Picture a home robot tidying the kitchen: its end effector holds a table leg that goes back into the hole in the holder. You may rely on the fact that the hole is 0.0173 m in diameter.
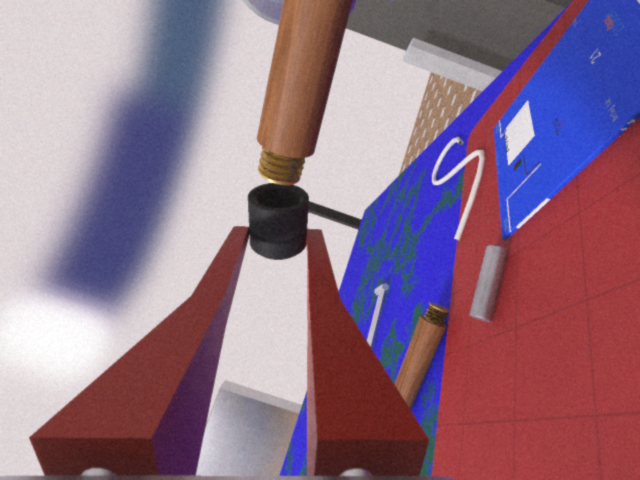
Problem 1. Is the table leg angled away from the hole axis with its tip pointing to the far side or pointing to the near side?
far side

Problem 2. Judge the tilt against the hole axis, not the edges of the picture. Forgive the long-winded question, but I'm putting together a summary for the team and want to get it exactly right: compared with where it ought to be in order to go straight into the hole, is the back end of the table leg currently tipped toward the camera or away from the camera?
Toward

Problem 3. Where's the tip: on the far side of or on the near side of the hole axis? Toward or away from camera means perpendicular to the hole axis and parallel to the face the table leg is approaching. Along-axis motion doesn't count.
near side

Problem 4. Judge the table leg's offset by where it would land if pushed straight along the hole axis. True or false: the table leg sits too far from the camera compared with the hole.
False

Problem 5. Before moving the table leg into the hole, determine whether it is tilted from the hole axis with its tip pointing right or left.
left

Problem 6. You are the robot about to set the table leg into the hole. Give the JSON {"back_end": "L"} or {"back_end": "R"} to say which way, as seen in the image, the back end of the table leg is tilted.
{"back_end": "R"}

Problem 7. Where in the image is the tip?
(279, 174)

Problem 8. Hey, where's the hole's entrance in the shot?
(278, 195)

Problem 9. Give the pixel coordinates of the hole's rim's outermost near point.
(278, 206)

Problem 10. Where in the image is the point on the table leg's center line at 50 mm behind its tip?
(313, 21)

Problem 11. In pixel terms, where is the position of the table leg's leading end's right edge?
(298, 178)

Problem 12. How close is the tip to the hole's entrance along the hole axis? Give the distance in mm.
12 mm

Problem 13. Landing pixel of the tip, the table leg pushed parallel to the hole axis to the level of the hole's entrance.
(279, 203)

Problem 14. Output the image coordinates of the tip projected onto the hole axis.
(278, 167)

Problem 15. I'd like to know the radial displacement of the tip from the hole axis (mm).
6 mm
